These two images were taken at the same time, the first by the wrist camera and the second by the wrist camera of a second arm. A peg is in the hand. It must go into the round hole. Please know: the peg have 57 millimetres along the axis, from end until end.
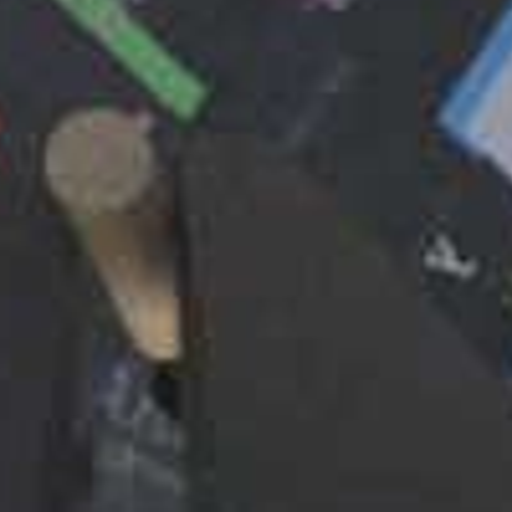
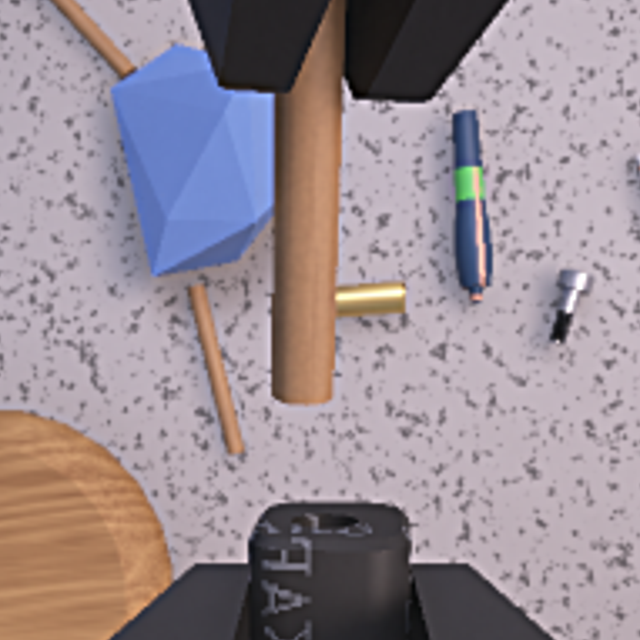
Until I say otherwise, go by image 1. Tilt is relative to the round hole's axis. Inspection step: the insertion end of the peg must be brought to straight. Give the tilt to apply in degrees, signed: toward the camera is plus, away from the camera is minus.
14°
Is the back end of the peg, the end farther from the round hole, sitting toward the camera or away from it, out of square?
Toward the camera
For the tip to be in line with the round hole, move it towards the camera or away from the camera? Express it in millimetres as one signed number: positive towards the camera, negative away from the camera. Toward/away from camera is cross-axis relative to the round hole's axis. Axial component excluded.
1
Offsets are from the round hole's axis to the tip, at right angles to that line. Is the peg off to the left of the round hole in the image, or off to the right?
It's off to the left.
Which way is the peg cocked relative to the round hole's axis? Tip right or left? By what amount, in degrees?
right, 4°
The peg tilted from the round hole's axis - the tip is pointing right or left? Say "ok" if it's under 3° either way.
right
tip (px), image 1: [165, 324]
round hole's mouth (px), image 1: [185, 386]
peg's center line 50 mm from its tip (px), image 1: [109, 187]
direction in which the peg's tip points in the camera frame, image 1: [0.11, 0.28, 0.96]
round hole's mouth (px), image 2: [324, 520]
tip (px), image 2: [302, 394]
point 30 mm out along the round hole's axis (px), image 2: [325, 209]
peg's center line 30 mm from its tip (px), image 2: [308, 62]
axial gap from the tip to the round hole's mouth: 13 mm
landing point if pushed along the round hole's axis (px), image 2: [302, 521]
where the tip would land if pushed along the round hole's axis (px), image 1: [163, 377]
